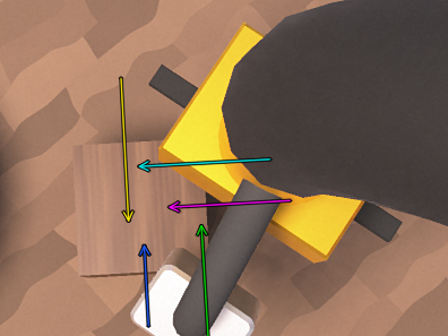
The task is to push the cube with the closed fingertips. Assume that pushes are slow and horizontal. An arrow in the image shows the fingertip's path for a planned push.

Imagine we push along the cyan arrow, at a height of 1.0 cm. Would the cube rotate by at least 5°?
Yes.
